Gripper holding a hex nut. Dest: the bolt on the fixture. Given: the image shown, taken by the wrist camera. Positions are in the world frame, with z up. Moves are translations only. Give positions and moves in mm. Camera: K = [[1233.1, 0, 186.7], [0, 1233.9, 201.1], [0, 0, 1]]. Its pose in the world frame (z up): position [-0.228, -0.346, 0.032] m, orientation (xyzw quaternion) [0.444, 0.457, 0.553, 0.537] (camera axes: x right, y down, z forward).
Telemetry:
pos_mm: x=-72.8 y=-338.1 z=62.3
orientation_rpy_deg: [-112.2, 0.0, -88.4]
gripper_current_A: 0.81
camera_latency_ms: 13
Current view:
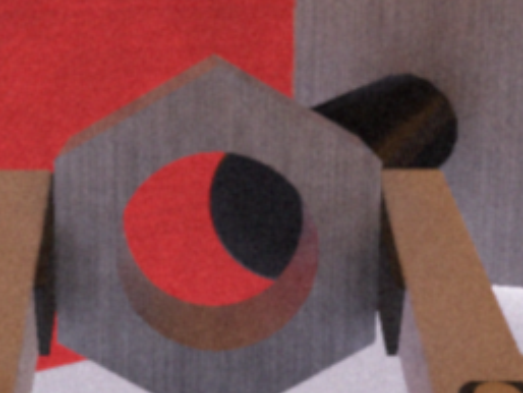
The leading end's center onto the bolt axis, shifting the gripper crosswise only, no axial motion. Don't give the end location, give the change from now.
x=-1.9 y=4.7 z=0.8
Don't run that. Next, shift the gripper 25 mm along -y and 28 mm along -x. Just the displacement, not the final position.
x=-28.0 y=-25.0 z=0.0
